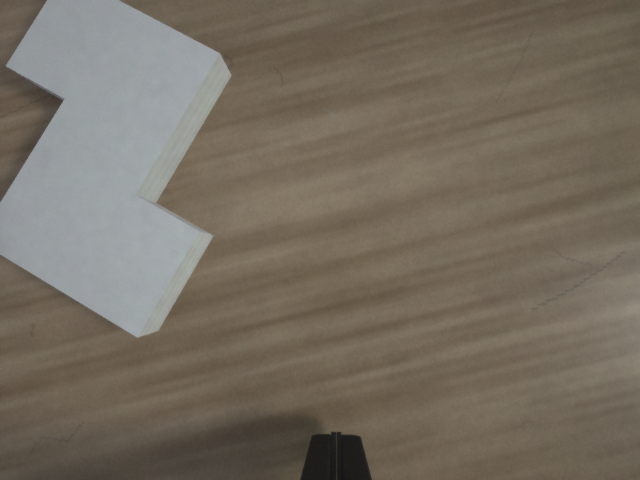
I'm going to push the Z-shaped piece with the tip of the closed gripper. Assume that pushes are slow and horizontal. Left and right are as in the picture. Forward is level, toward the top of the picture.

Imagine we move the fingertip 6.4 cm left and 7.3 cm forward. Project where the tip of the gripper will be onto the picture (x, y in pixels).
(94, 157)

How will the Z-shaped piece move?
It slides, and turns clockwise by about 15° (seen from above).

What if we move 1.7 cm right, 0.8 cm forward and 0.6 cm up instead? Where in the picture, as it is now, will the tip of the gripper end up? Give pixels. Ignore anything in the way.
(408, 420)

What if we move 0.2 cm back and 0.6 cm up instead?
(336, 467)
